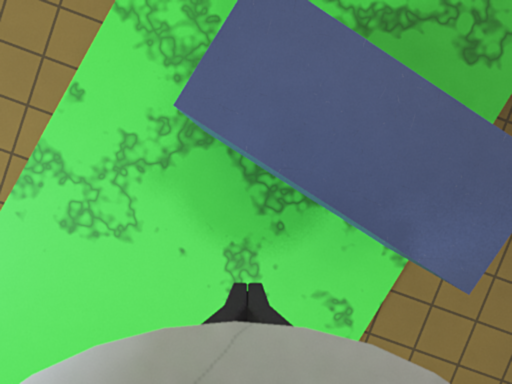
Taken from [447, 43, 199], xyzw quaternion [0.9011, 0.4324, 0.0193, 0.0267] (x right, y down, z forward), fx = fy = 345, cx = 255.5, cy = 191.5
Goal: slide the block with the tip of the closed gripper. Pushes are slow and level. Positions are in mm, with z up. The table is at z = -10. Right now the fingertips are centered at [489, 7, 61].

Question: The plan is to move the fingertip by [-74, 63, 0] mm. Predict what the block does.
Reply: It slides, and turns clockwise by about 30° (seen from above).

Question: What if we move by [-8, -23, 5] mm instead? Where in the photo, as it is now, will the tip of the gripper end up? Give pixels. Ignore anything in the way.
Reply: [190, 328]

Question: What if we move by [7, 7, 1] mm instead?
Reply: [270, 307]

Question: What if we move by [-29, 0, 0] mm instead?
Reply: [202, 249]

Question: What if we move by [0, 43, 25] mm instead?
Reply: [347, 253]

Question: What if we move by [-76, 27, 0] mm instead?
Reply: [180, 115]

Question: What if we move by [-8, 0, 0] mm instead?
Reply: [234, 288]
